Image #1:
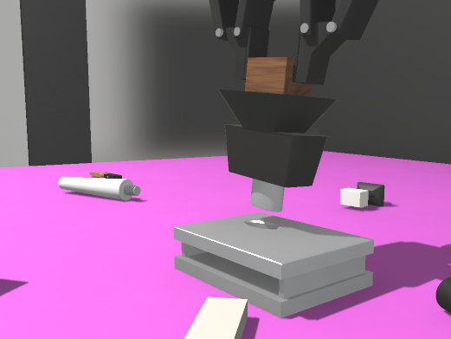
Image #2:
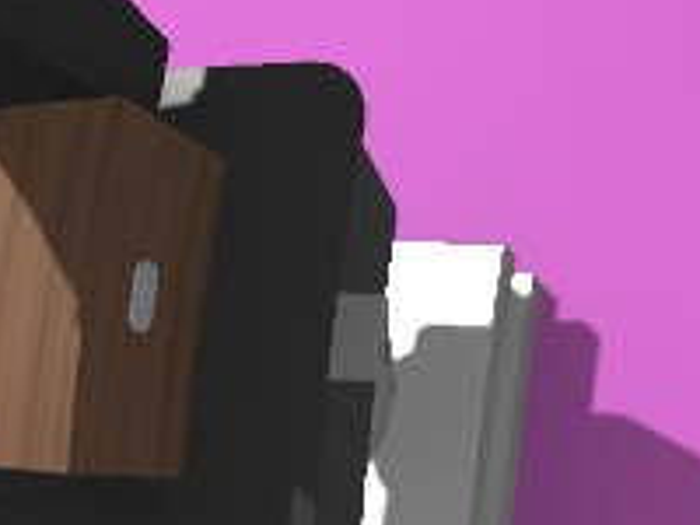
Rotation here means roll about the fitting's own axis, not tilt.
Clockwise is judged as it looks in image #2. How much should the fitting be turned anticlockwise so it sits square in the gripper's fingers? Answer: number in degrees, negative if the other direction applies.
+5
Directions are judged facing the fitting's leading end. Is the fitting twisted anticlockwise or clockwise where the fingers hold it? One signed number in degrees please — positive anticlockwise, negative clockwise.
+5
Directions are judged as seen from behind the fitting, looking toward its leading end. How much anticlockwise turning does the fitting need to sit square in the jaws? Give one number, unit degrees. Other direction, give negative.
+5
